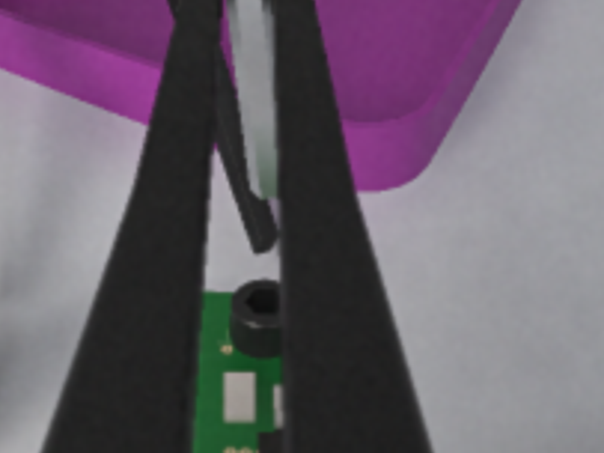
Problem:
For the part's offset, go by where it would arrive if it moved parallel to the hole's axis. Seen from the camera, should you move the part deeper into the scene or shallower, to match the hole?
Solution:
Deeper

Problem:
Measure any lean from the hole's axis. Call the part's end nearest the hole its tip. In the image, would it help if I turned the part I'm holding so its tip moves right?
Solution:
No

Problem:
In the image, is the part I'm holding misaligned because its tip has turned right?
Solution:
Yes

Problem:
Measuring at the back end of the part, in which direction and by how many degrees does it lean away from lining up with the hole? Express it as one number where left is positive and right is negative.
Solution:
+6.5°
